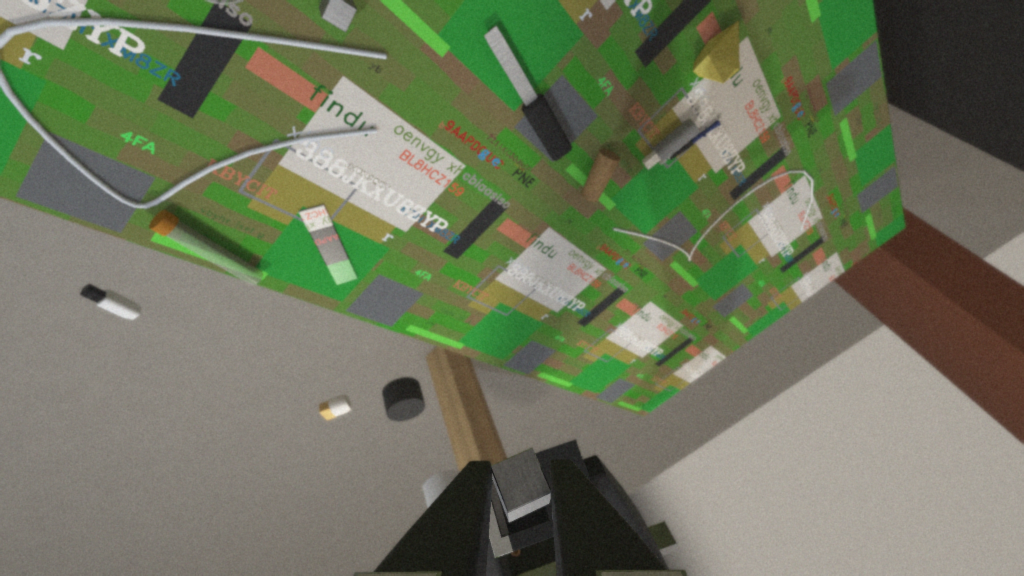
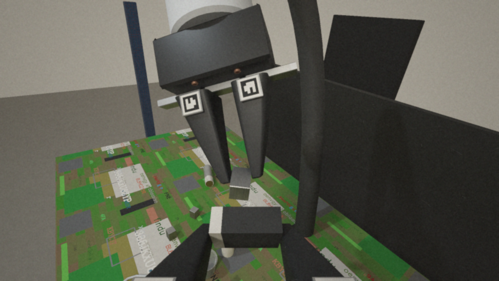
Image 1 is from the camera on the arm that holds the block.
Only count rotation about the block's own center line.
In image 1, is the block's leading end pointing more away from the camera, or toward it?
away

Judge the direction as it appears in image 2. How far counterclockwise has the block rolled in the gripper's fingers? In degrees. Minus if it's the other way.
-23
